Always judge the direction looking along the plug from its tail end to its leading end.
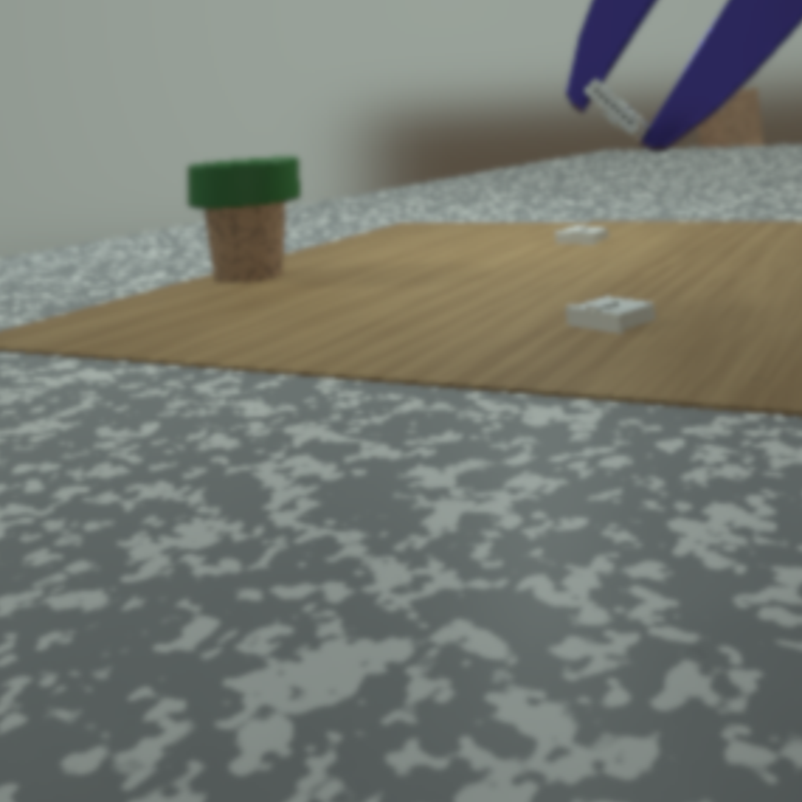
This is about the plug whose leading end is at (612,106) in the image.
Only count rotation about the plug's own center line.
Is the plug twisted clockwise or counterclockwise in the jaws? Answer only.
Counterclockwise
